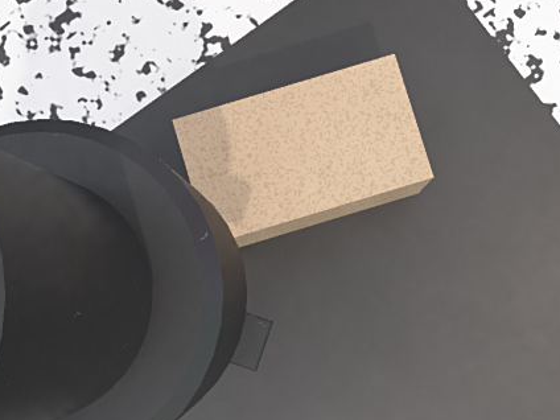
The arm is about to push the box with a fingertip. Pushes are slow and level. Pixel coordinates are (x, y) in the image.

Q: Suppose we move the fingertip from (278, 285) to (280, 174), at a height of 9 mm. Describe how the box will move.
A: It slides, and turns clockwise by about 35° (seen from above).
